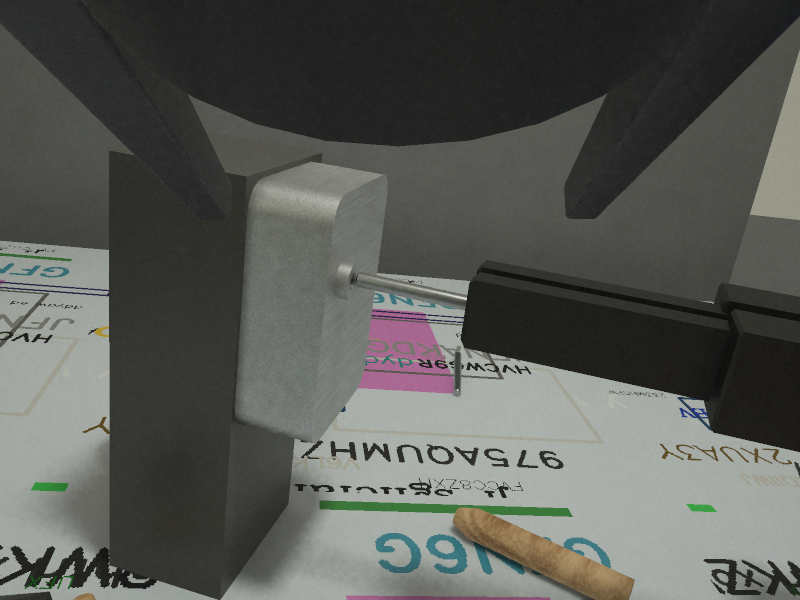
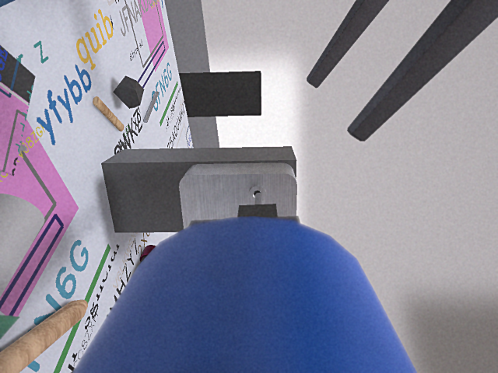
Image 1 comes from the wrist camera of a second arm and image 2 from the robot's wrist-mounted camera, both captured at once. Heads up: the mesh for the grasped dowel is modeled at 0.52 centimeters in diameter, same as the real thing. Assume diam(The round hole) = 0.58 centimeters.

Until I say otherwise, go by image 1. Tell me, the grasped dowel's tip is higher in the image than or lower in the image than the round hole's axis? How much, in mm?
Higher, 1.2 mm
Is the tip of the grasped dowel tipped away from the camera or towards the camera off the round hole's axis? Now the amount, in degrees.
Towards, 1°
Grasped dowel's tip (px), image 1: x=357, y=278
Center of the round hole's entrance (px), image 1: x=353, y=281
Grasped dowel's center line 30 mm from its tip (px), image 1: x=442, y=297
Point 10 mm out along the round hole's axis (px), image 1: x=381, y=287
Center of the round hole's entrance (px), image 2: x=257, y=194
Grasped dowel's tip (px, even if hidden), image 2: x=258, y=195
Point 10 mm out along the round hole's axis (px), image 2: x=257, y=199
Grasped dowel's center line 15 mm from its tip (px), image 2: x=258, y=203
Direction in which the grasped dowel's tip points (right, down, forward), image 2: [0.05, -0.37, 0.93]
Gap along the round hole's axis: 1.3 mm
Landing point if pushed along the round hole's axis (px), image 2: x=258, y=194
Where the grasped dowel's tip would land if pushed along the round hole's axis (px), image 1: x=353, y=278
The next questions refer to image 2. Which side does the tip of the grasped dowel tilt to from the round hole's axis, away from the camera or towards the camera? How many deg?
Towards, 1°
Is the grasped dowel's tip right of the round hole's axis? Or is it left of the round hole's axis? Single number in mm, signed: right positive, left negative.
1.1
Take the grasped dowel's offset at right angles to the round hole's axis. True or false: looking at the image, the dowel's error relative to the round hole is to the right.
True
